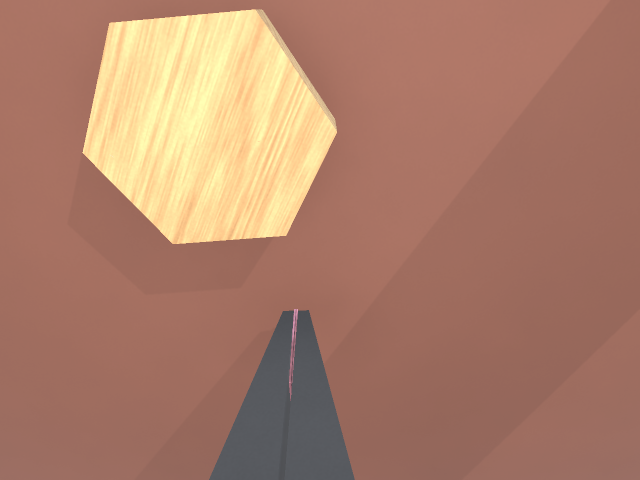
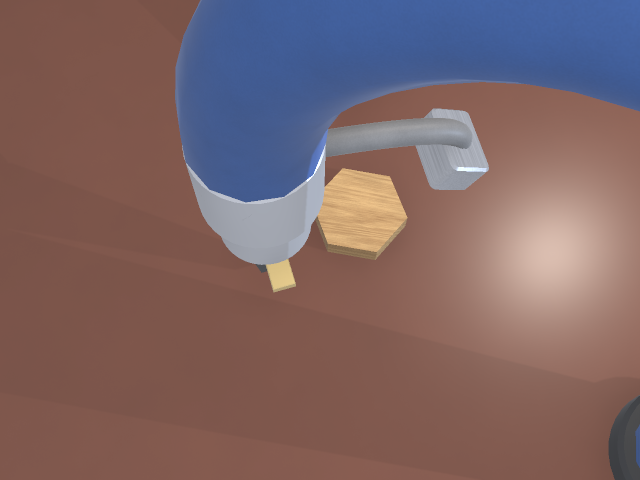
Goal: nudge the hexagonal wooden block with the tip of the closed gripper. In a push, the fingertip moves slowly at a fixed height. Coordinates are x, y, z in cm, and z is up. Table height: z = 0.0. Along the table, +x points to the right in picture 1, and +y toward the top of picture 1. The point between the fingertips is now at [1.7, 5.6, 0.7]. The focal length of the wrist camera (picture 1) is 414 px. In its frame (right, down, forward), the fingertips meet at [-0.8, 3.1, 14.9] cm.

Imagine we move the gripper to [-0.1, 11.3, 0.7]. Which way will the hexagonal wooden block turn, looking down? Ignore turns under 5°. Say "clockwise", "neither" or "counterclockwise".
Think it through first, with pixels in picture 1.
The push goes from [297, 325] to [233, 177].
In picture 1, it goes mostly up.
The center of mass is at [214, 135].
The push's line passes through the center of mass.
Pushing up, through the center of mass, slides it with almost no turn.
Answer: neither

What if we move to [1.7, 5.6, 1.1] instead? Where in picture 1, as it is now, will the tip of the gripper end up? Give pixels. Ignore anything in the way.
[296, 331]
